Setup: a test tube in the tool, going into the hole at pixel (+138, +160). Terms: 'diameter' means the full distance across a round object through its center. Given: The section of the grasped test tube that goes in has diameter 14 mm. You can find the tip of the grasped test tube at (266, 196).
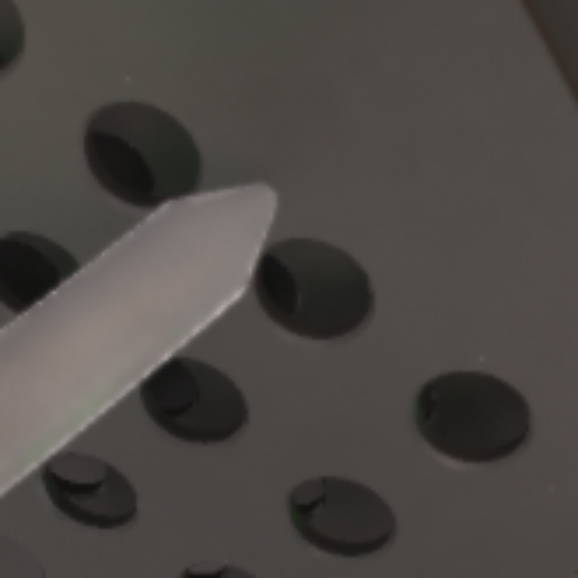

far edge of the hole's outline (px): (116, 202)
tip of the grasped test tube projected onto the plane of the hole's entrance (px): (281, 164)
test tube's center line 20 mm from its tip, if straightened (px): (216, 293)

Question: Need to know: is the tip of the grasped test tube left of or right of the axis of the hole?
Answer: right

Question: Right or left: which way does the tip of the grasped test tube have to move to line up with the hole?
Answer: left

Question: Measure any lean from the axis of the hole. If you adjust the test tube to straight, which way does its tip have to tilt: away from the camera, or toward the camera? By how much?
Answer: Away from the camera, 13 degrees

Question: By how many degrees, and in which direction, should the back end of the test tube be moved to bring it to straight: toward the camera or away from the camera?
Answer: 13°, toward the camera

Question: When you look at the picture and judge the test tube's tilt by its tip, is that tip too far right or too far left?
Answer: The tip is too far right.

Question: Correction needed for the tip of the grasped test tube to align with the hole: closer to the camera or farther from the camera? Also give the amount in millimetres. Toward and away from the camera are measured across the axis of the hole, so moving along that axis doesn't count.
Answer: 10.8 mm farther

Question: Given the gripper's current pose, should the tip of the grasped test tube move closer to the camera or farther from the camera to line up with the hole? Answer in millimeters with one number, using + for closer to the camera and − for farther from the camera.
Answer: -10.8
